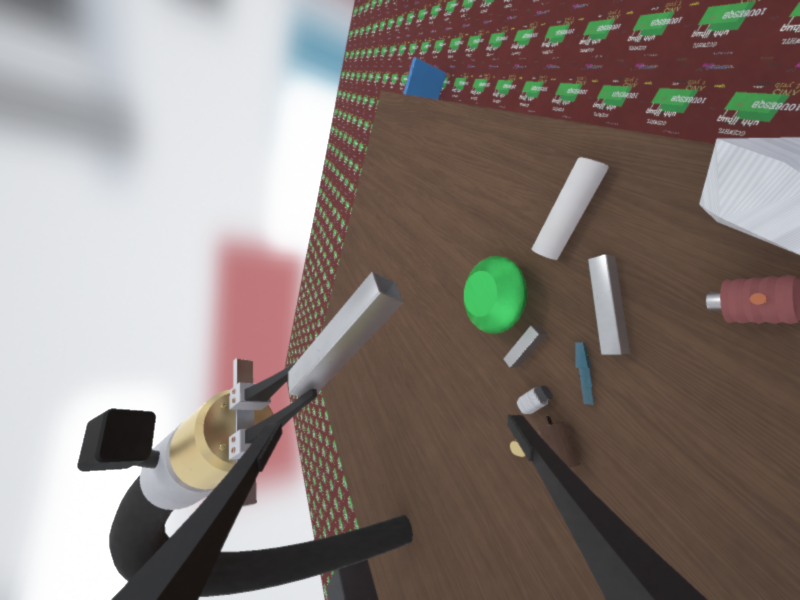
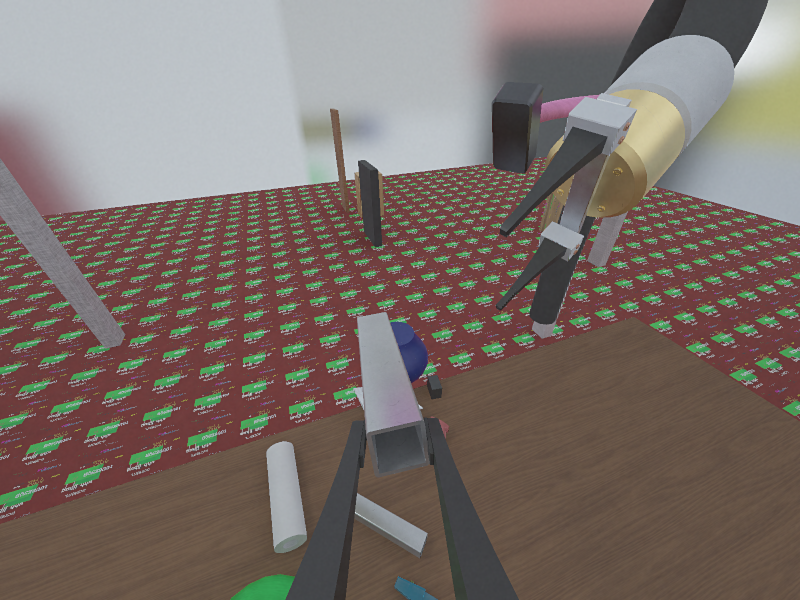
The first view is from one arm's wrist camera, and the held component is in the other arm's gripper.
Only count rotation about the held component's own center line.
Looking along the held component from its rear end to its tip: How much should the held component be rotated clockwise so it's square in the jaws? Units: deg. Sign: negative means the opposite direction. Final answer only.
7
